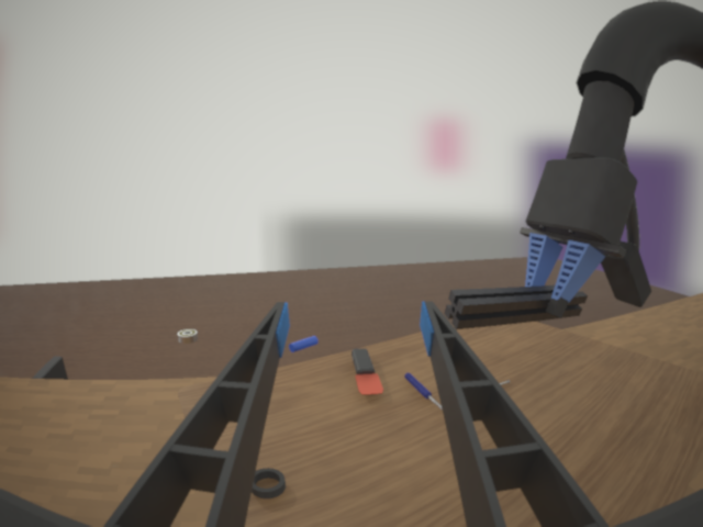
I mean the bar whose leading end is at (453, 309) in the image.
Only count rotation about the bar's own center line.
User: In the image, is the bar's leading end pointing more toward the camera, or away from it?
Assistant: Toward

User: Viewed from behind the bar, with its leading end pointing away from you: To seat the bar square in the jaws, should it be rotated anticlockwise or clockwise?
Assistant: Clockwise

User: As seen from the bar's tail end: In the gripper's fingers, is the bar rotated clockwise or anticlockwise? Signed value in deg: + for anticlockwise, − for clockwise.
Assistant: 16.5

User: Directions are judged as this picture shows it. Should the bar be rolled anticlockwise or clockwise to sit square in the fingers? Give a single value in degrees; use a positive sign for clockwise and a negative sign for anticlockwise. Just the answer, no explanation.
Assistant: -16.5

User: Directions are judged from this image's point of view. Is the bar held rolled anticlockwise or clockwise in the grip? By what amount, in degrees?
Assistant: Clockwise, 16.5 deg
